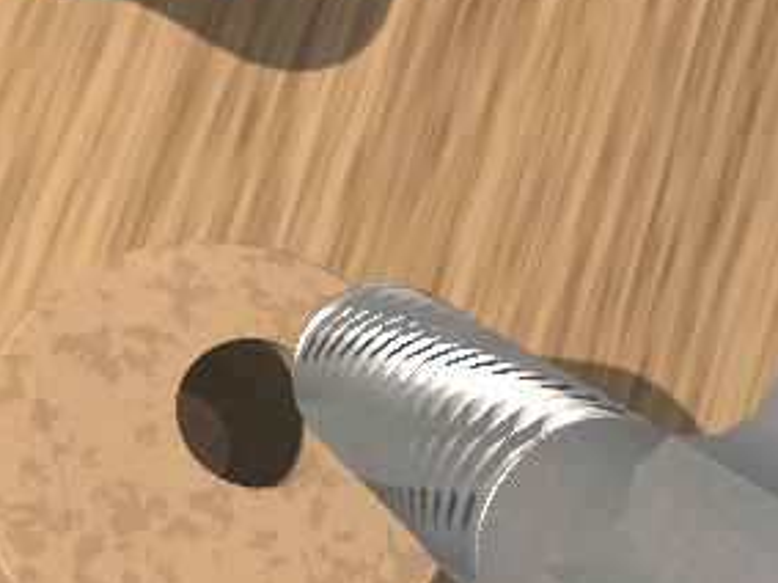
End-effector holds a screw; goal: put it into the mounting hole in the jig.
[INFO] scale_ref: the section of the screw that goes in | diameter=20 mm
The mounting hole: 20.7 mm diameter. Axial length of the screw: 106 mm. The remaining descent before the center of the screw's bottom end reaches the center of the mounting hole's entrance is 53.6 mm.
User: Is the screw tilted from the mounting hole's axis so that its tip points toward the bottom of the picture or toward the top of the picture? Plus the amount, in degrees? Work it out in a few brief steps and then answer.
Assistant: Tip at [385, 372]
50 mm back along its center line: [571, 519]
If it were straight, that would be at [592, 301]
The difference has a component of 214.8 px toward the bottom of the picture
At about 12.71 px/mm, that's 214.8 / 12.71 = 16.9 mm
Its rear end leans asin(16.9 / 50) = 20° that way, so its tip points toward the top of the picture
Answer: 20 deg up
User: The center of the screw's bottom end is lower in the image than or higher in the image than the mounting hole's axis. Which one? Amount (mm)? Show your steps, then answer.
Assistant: Tip at [385, 372], mounting hole at [258, 413]
Gap along the axis ≈ 53.6 mm
Pushed straight in, it lands at [259, 415]
Its miss has a component of 1.7 px toward the bottom of the picture
Scale that way ≈ 7.27 px/mm
Offset = 1.7 / 7.27 = 0.2 mm
Answer: 0.2 mm lower
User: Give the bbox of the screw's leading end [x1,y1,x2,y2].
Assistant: [296, 287, 468, 453]
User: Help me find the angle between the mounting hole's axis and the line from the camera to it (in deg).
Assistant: 14
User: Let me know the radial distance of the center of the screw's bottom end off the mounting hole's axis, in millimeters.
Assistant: 0.3
